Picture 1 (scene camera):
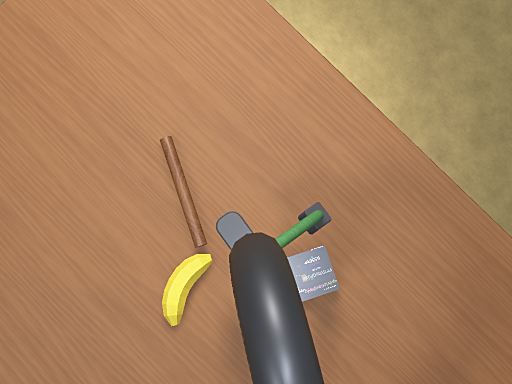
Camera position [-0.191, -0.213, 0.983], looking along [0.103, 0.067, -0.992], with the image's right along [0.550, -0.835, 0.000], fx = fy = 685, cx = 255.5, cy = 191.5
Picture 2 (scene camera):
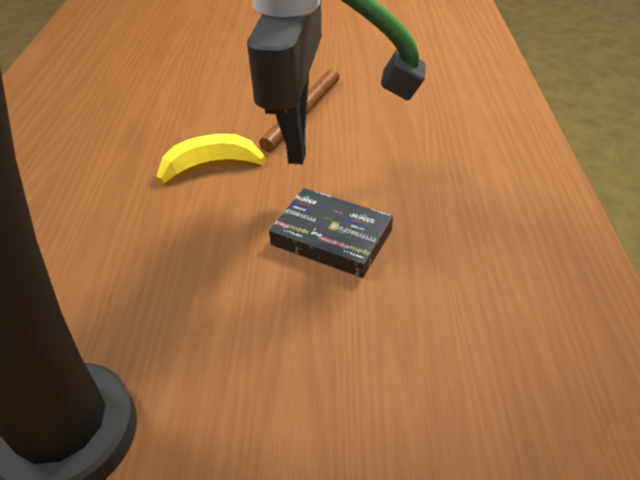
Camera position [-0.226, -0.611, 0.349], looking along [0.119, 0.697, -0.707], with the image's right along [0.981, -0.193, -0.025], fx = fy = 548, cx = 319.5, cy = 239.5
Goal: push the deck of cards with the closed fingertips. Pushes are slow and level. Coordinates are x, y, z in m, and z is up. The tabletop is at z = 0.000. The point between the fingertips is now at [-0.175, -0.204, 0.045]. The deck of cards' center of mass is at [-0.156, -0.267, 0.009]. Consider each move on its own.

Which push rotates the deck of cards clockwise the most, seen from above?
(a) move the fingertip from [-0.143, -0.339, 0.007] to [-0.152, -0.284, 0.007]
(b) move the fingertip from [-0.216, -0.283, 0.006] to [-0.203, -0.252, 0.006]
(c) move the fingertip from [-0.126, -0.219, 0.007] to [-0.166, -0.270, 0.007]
(b)

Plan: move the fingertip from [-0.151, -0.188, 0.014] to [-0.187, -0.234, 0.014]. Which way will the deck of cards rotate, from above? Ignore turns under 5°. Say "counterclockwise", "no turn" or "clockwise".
counterclockwise

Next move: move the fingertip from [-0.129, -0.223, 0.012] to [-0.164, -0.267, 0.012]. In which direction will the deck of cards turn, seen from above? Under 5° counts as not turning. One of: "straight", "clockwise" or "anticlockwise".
anticlockwise

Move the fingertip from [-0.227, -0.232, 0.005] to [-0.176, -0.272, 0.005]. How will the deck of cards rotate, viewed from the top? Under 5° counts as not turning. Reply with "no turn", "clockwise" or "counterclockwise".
counterclockwise

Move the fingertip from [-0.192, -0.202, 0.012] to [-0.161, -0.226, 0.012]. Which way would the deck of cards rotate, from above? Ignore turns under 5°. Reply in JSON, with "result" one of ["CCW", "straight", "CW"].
{"result": "CW"}

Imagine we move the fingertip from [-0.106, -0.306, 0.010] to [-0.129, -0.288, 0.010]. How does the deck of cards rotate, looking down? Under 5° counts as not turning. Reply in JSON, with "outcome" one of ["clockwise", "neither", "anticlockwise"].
{"outcome": "neither"}

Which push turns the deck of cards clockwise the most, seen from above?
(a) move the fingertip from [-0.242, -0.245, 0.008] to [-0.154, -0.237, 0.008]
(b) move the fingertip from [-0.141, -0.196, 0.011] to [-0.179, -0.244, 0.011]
(a)

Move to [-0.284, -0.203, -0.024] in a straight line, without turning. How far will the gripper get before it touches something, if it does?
About 0.085 m

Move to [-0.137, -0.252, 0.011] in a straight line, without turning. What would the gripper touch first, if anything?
The deck of cards
